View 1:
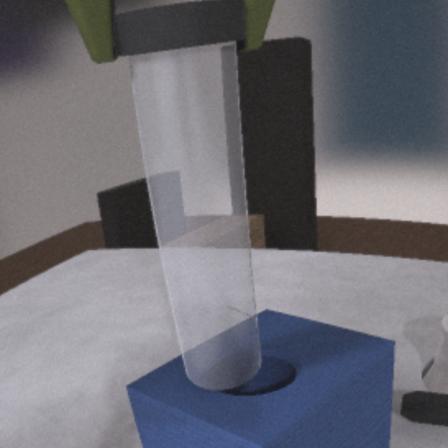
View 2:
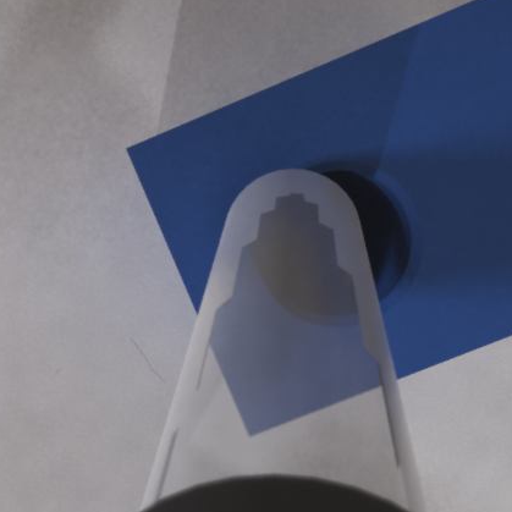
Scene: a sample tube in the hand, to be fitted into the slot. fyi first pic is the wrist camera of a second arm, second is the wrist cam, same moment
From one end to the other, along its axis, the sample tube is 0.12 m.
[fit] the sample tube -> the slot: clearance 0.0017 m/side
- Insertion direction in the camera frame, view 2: [0.00, -0.23, 0.97]
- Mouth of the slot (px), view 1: (254, 370)
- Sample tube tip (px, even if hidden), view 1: (223, 366)
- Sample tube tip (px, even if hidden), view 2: (292, 234)

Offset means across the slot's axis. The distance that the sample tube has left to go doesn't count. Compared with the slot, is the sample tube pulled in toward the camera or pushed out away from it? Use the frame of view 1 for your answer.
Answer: Pulled in

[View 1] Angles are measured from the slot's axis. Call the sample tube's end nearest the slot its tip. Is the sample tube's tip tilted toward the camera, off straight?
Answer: No.
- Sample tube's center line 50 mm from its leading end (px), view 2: (289, 337)
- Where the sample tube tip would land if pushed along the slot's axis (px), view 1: (225, 376)

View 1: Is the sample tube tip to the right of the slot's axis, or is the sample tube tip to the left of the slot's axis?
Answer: Left

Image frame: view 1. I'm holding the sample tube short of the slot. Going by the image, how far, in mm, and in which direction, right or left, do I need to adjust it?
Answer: 10.6 mm, right
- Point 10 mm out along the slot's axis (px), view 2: (347, 252)
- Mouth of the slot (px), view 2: (339, 246)
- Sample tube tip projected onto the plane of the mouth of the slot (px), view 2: (290, 232)
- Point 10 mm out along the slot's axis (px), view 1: (251, 346)

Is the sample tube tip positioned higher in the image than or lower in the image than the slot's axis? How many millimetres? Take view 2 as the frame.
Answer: Higher, 2.8 mm

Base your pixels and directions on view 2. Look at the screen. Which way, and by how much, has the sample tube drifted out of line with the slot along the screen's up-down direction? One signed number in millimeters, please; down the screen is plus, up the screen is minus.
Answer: -2.8 mm
